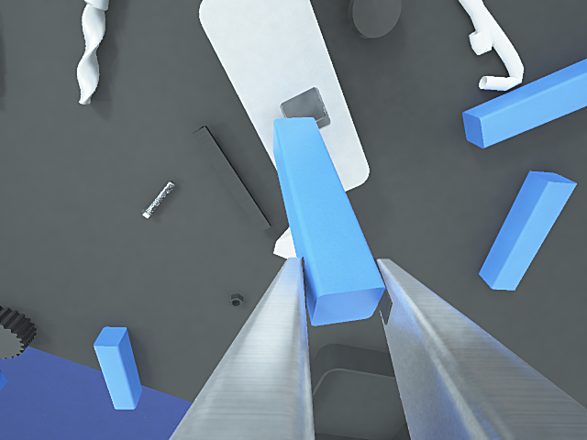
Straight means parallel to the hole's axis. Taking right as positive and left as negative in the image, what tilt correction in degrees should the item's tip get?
7.3°
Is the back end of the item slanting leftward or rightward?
It slants rightward.
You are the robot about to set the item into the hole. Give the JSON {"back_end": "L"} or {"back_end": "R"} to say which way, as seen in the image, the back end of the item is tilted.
{"back_end": "R"}
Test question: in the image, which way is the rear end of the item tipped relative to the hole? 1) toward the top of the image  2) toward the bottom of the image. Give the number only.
2
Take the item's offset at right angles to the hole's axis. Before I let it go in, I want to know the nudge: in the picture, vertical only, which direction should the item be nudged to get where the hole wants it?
Up
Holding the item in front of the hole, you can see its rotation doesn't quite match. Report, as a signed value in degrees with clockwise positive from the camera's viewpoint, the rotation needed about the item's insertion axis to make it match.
-25.9 degrees
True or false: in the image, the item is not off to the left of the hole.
False
